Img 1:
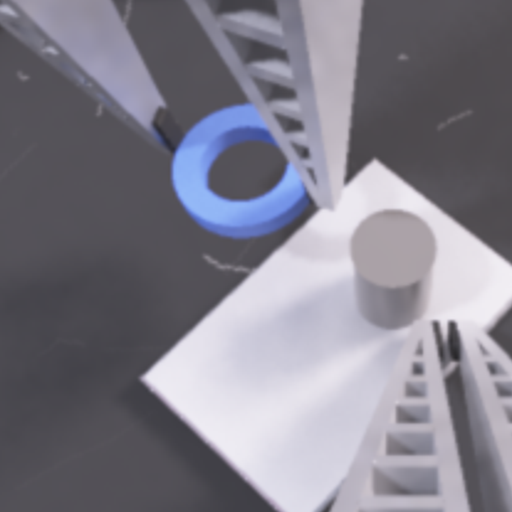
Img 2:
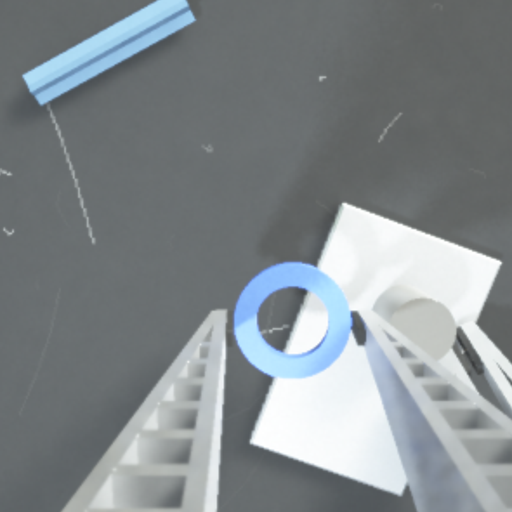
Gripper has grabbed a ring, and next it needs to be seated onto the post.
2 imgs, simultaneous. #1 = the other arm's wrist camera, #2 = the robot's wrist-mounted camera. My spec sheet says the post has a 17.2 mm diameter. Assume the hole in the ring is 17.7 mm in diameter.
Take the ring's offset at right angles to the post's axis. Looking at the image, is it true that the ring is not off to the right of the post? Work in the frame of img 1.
Yes
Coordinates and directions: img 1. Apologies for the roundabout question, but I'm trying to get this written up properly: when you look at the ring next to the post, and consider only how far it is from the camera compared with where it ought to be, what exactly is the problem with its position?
It's too far from the camera
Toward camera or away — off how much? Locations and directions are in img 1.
19.9 mm away from the camera.
